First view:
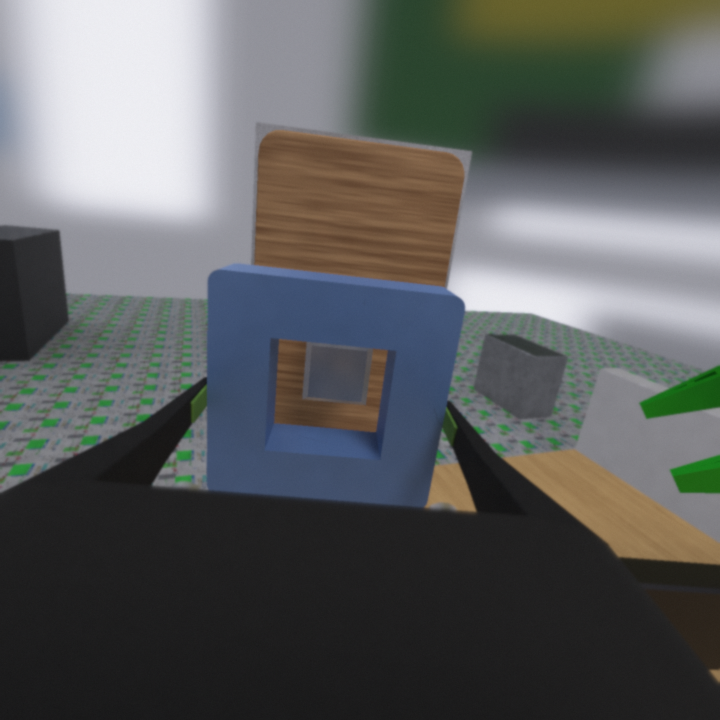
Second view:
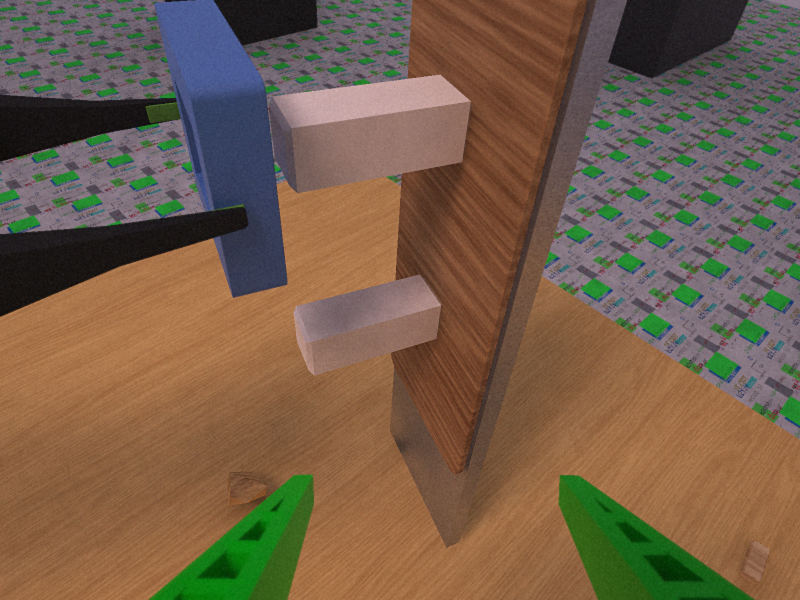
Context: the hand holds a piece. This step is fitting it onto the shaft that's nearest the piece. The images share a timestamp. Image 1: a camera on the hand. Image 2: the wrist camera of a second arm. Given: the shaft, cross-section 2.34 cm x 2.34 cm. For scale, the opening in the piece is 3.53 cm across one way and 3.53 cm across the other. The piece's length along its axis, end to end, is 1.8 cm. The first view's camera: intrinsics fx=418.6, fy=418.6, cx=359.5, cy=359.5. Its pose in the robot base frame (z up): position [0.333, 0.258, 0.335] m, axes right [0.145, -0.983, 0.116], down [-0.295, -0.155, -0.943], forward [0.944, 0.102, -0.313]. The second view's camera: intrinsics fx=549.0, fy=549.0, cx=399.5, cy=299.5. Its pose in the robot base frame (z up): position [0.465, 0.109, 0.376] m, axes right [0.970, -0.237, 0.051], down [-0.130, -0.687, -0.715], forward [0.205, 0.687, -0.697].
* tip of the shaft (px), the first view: [337, 374]
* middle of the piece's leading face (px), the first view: [330, 380]
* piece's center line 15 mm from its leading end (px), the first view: [328, 398]
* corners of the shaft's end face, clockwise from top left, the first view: [311, 345], [367, 351], [361, 402], [307, 396]
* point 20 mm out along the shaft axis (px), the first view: [335, 397]
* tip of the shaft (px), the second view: [279, 145]
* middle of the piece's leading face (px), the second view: [250, 144]
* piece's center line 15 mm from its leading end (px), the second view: [203, 151]
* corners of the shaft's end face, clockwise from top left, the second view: [268, 105], [283, 132], [289, 186], [274, 157]
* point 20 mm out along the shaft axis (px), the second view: [217, 155]
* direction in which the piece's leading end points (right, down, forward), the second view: [0.91, -0.25, 0.33]
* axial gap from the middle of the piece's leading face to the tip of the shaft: 8.9 mm
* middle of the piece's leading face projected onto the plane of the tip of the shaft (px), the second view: [277, 140]
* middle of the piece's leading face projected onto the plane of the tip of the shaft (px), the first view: [331, 371]

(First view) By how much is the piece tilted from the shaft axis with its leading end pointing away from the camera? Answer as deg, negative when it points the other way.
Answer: 0.4

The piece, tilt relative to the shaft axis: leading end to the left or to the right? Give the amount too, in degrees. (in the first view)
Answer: left, 0.4°

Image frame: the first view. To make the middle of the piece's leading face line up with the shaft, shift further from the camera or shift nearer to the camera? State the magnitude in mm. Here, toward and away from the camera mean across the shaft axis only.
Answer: further, 1.0 mm

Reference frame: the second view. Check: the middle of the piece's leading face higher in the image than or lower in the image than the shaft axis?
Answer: higher
